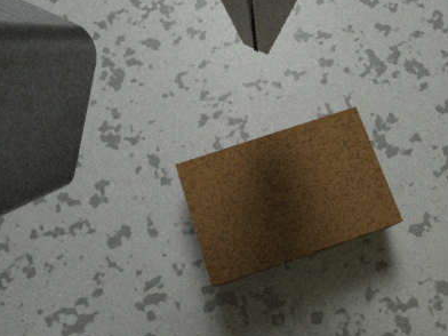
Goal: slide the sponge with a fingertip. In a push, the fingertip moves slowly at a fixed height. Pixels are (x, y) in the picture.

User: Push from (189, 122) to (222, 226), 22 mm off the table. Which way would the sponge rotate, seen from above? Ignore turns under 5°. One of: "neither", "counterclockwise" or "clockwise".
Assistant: counterclockwise
